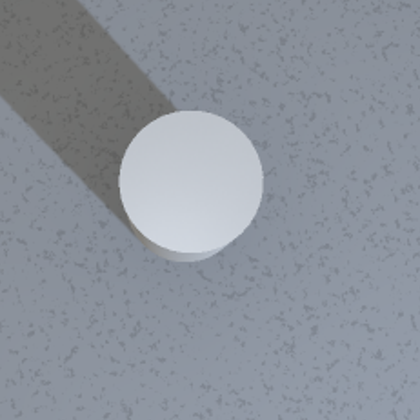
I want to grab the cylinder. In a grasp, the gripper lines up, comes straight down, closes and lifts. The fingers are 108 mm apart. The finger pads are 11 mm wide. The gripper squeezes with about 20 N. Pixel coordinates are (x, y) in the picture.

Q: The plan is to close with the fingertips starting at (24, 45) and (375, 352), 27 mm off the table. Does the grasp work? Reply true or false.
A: true
